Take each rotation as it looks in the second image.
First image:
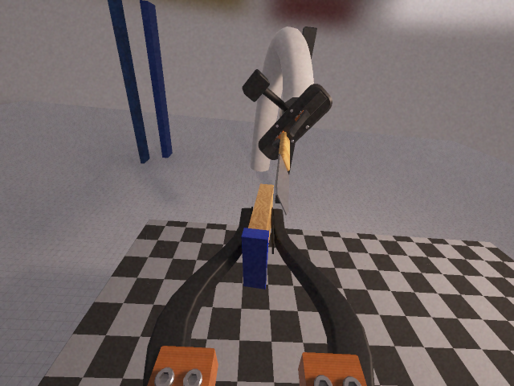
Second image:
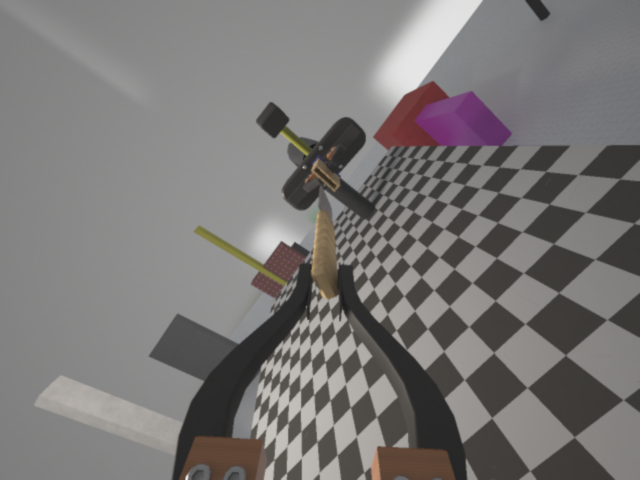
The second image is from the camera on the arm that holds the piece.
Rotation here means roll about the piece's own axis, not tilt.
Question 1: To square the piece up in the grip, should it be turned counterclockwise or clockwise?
clockwise
